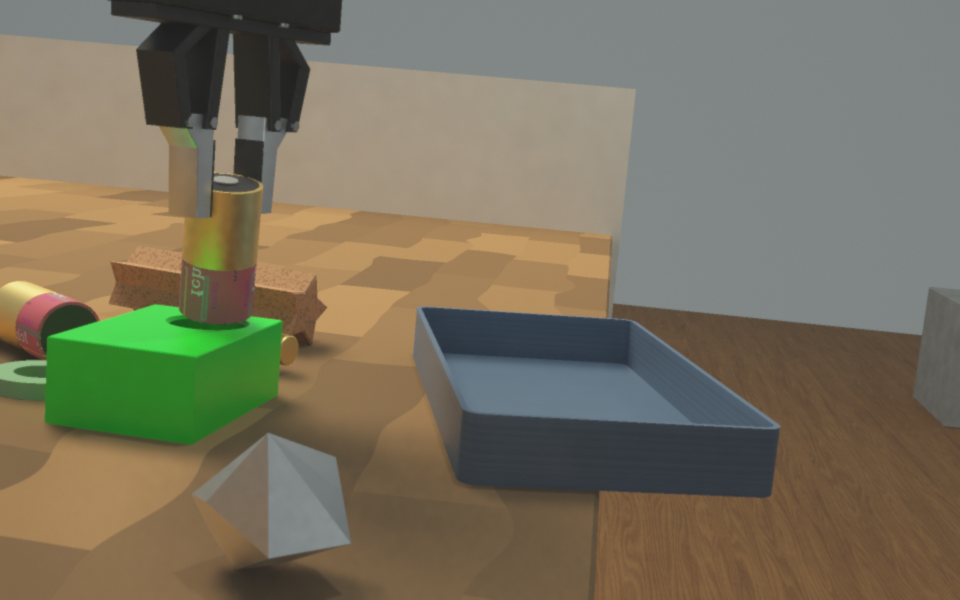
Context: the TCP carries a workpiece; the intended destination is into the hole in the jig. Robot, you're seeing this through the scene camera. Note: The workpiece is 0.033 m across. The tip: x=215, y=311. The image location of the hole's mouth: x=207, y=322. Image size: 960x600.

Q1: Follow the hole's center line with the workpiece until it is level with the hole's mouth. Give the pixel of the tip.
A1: x=215, y=320

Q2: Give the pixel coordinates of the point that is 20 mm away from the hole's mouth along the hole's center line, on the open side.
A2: x=210, y=278

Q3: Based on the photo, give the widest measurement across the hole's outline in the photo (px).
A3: 77 px

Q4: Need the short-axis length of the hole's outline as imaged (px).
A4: 14 px

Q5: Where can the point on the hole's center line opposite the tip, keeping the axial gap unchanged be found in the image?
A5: x=208, y=312

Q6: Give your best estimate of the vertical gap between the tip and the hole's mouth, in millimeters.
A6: 4.3 mm

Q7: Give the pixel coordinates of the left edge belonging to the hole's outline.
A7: x=168, y=320

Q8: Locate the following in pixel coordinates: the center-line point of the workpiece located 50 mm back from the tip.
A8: x=223, y=206

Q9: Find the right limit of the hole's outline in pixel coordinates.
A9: x=246, y=323

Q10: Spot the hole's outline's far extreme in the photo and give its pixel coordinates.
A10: x=208, y=315

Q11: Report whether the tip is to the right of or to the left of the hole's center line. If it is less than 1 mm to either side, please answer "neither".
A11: right

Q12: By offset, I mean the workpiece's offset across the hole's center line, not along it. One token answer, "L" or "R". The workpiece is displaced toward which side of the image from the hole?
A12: R

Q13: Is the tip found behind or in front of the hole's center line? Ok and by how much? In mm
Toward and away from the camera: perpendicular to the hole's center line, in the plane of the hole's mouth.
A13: Hard to tell from this view: somewhere between 0.0 mm and 11.0 mm behind. A closer look or another angle would help.

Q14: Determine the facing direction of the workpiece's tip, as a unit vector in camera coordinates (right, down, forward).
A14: [-0.14, 0.93, 0.33]

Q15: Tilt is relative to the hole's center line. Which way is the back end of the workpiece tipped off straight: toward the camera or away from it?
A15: The back end is tipped toward the camera.

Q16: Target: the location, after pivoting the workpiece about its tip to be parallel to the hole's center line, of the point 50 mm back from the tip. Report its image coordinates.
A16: x=221, y=202

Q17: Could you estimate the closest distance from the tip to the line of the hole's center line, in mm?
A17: 5.3 mm
